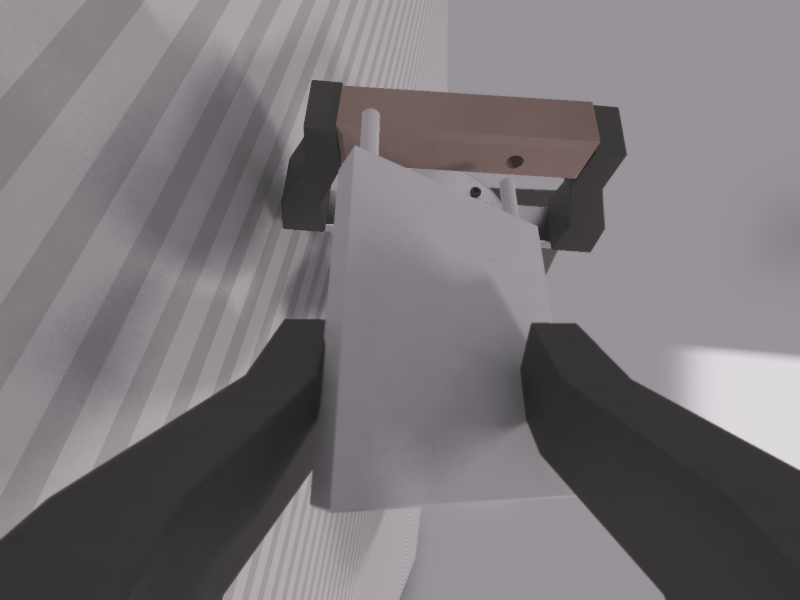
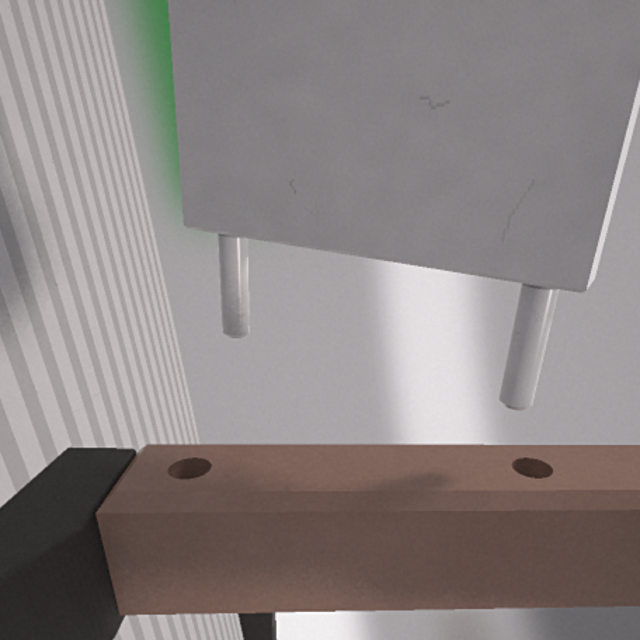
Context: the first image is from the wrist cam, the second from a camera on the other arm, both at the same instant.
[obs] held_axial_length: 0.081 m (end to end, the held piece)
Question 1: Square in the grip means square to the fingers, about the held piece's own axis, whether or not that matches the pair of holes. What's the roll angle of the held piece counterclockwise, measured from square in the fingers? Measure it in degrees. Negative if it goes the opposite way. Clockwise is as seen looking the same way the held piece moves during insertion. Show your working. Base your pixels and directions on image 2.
Across its tip, its midline runs from (225, 332) to (530, 409)
Square in the fingers, that would run from (185, 356) to (525, 376)
So it's rolled about 30° clockwise
Answer: -30

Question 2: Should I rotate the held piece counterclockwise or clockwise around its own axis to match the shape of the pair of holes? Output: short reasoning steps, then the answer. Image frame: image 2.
Across its tip, its midline runs from (225, 332) to (530, 409)
Matched to the pair of holes, that would run from (185, 356) to (525, 376)
So it's rolled about 30° clockwise
Answer: Counterclockwise

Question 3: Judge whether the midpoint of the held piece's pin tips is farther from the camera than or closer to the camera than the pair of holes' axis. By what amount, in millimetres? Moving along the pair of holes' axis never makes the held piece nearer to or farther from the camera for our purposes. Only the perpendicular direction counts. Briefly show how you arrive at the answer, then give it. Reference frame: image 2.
Image 2: tip at (360, 366), pair of holes at (364, 467)
Image 1: tip at (445, 151), pair of holes at (441, 157)
Let g be the gap along the axis, d the offset away from image 2's camera, and s the offset to the right in image 2
s ≈ -0.9 mm
In image 2 it looks 14.1 mm out along the axis: 0.86 g + 0.51 d = 14.1
In image 1 it looks -1.5 mm out along the axis: 0.72 g - 0.68 d + 0.11 s = -1.5
Solving: g = 9.3 mm, d = 11.9 mm
Answer: Farther, 11.9 mm

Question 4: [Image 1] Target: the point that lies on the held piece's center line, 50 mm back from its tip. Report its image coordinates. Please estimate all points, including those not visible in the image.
(455, 335)

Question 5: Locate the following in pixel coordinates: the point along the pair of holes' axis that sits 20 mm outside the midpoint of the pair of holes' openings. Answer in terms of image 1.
(440, 212)

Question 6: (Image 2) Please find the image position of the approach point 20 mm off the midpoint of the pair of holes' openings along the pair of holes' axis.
(368, 312)

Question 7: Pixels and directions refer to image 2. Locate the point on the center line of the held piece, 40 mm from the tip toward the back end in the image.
(386, 15)

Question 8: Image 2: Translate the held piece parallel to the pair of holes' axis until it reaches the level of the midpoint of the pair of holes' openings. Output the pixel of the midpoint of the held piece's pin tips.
(358, 426)

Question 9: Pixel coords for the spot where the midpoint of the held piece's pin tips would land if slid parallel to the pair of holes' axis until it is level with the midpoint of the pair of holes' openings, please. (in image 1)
(446, 124)
